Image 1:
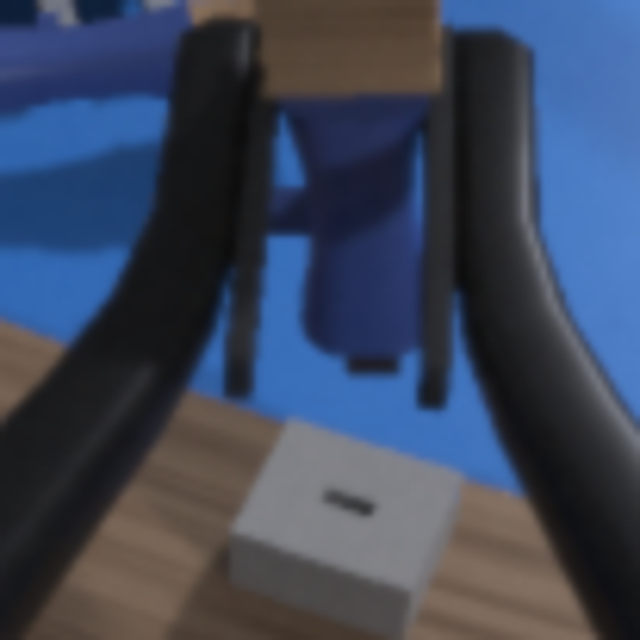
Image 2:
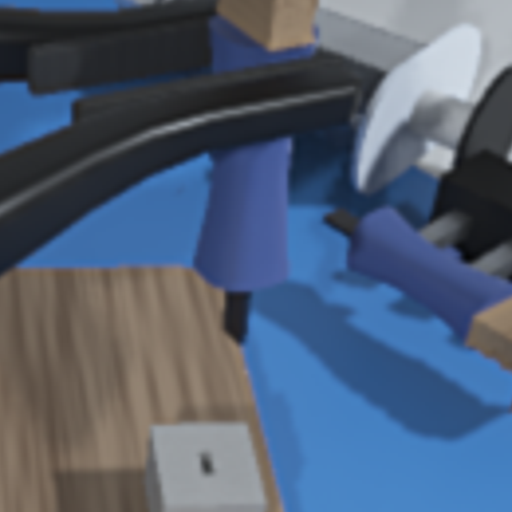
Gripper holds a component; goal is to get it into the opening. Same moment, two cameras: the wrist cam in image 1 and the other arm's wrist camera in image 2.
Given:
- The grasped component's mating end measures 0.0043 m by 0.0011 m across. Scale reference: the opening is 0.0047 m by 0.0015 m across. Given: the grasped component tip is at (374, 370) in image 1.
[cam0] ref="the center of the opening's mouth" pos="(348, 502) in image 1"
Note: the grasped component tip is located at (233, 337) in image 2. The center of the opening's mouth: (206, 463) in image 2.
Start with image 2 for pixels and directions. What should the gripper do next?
Tilt the component's top 3 degrees right and 4 degrees closer to the camera, pivoting on its tip. Roll it 19 degrees clockwise, as seen from its top. Shift the component 1 mm left and 1 mm farther from the camera. Then push it straight in.
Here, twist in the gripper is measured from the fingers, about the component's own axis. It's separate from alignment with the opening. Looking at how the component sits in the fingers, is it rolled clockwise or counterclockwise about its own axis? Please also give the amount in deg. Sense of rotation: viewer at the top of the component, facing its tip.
Hard to tell from this view: probably between 16 degrees clockwise and 15 degrees counterclockwise. A closer look or another angle would help.
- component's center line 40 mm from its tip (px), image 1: (350, 25)
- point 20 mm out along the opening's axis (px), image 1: (358, 378)
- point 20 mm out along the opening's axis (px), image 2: (225, 336)
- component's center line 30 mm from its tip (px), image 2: (258, 85)
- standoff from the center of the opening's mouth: 21 mm
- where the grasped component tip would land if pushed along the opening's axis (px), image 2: (214, 467)
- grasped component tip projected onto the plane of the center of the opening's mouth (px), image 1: (362, 498)
